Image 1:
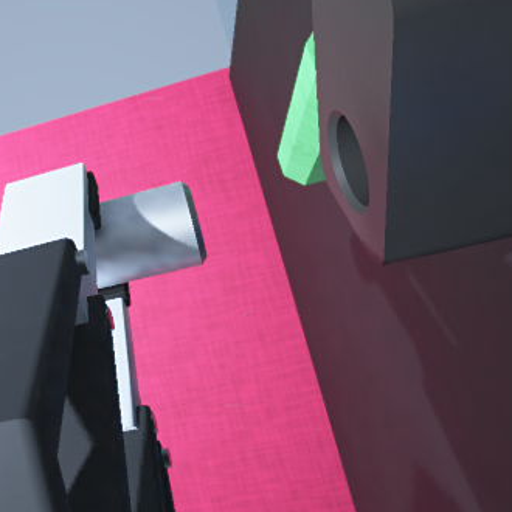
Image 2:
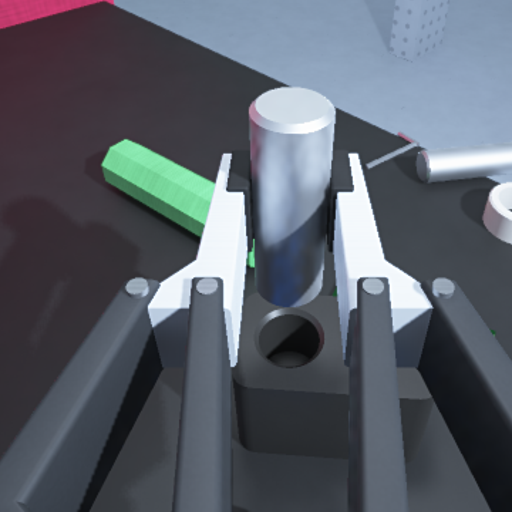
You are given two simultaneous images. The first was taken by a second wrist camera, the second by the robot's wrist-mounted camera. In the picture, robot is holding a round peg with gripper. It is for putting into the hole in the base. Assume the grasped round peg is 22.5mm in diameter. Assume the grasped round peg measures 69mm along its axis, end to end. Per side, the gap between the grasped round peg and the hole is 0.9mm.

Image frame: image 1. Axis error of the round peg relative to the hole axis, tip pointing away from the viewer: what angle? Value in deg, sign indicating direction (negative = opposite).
0
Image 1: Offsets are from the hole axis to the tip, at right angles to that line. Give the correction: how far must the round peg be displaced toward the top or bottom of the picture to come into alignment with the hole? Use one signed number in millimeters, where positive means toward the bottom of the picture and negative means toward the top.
-5.2 mm
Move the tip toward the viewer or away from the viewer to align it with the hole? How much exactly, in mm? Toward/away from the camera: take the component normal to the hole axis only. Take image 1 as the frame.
6.1 mm away
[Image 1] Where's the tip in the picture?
(197, 221)
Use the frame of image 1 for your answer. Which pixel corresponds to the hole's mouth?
(346, 162)
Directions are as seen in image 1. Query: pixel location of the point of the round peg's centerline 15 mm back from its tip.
(141, 235)
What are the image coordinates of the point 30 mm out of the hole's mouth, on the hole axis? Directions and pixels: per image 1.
(230, 192)
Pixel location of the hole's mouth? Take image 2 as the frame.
(289, 336)
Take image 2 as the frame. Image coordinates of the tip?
(288, 283)
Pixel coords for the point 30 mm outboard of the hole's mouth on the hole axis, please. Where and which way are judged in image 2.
(289, 285)
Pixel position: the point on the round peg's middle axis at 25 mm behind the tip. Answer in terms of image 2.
(289, 229)
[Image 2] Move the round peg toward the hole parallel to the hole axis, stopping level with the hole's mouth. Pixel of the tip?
(288, 354)
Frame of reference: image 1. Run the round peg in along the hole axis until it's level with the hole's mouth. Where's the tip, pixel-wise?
(359, 180)
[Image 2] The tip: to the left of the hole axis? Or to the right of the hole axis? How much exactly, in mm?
0.3 mm left
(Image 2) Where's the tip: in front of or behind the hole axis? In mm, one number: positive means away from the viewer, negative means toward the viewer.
-8.0
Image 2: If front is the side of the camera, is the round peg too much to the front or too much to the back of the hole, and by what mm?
Too much to the front, 8.0 mm.
